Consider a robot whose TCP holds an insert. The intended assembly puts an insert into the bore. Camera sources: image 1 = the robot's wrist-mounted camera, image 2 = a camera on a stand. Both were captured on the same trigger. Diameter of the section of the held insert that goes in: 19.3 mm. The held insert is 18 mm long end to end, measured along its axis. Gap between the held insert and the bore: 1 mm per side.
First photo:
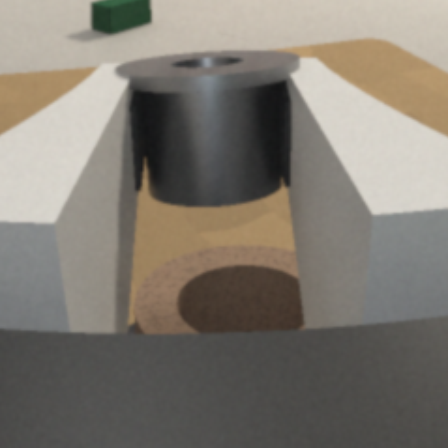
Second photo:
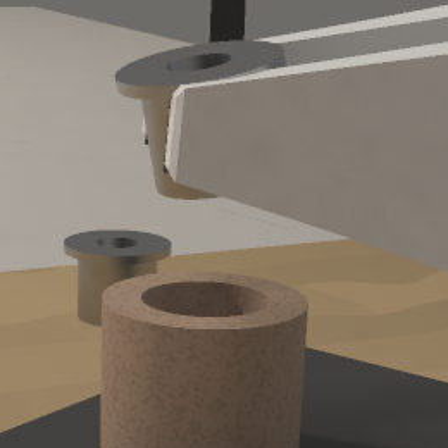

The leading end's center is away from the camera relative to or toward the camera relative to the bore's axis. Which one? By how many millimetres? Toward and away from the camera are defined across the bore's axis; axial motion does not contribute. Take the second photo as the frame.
4.6 mm toward

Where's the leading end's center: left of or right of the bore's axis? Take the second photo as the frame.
right

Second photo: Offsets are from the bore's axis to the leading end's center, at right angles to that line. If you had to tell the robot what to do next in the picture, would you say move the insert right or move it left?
I'd say move it left.

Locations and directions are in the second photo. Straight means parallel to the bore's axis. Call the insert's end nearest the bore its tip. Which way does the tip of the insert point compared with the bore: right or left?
Right

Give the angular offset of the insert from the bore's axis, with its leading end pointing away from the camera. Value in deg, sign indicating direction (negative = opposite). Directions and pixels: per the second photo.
6
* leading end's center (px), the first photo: (215, 186)
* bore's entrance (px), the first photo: (245, 301)
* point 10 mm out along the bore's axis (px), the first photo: (247, 249)
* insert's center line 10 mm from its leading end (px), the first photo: (211, 120)
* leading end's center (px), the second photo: (216, 179)
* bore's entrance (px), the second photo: (205, 298)
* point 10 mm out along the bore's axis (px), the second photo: (207, 239)
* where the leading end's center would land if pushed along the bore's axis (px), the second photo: (211, 306)
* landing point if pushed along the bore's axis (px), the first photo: (215, 302)
